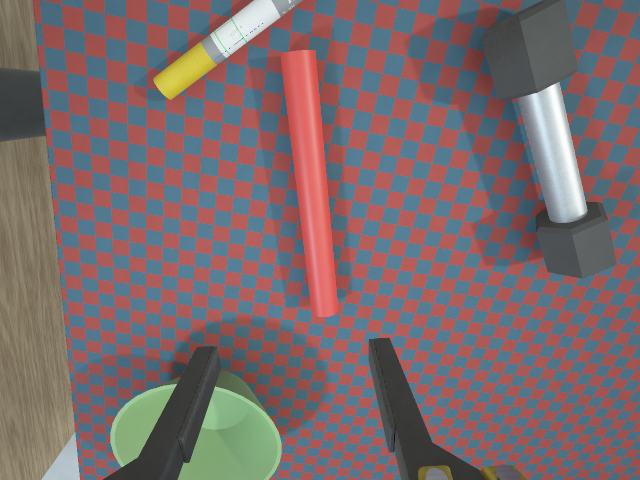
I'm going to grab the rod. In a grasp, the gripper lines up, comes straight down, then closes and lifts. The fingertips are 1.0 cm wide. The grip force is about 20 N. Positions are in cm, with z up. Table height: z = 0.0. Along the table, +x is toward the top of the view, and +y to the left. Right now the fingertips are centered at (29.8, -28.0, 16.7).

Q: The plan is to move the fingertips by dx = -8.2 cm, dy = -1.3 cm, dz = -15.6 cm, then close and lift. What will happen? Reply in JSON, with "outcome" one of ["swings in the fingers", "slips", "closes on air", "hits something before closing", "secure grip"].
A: {"outcome": "secure grip"}

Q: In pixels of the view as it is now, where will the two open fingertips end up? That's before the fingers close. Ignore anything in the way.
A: (289, 308) and (350, 305)

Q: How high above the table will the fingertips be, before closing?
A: 1.1 cm
